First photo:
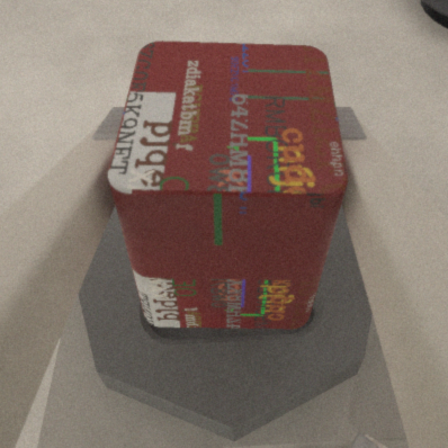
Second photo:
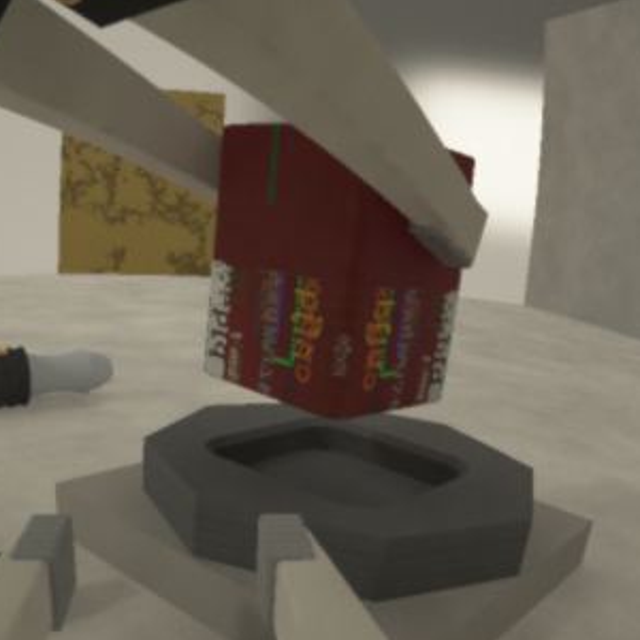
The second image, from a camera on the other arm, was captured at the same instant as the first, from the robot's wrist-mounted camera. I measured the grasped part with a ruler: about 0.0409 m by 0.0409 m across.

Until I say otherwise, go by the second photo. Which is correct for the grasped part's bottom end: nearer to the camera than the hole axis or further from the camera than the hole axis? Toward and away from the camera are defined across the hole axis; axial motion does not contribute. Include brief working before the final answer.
The second photo: lower end at (324,384), hole at (341,454)
The first photo: lower end at (229,251), hole at (230,253)
Let g be the gap along the axis, d the offset away from the second photo's camera, and s the offset to the right in the second photo
s ≈ -5.7 mm
In the second photo it looks 15.0 mm out along the axis: 0.95 g + 0.3 d + 0.01 s = 15.0
In the first photo it looks -0.4 mm across the axis (right is positive): -0.57 d + 0.82 s = -0.4
Solving: g = 18.2 mm, d = -7.5 mm
Final answer: Nearer
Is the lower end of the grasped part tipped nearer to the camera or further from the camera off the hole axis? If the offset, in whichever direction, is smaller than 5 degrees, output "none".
none
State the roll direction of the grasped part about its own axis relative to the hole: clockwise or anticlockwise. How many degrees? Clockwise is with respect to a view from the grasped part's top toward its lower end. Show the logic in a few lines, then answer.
Across its lower end, its midline runs from (262,364) to (395,410)
Matched to the hole, that would run from (259,364) to (398,409)
So it's rolled about 3° clockwise
Final answer: Clockwise, 3 degrees
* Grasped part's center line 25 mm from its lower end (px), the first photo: (230,196)
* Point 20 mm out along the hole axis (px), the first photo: (229,217)
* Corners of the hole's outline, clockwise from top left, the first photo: (158,192), (299,186), (320,329), (143,338)
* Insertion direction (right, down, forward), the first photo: [0.00, 0.71, 0.70]
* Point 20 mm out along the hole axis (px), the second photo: (350,373)
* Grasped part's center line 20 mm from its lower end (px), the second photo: (335,296)
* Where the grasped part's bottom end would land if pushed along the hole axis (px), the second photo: (315,461)
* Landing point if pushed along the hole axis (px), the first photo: (230,283)
